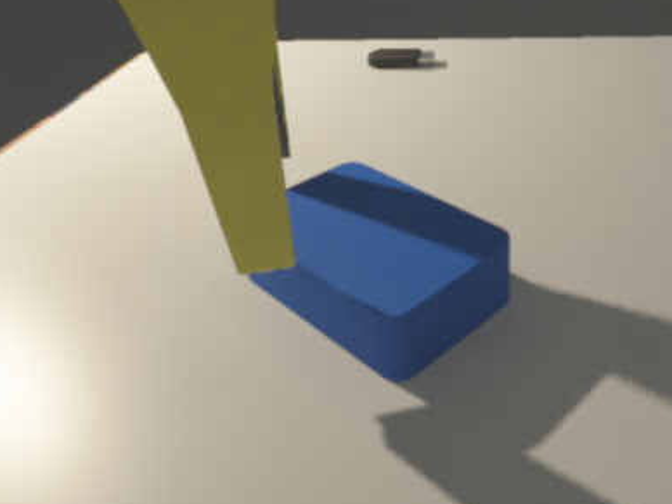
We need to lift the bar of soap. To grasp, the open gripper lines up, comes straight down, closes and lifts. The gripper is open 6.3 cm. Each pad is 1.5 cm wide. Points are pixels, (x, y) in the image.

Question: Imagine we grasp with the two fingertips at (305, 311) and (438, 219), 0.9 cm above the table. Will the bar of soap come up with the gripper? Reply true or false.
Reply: true
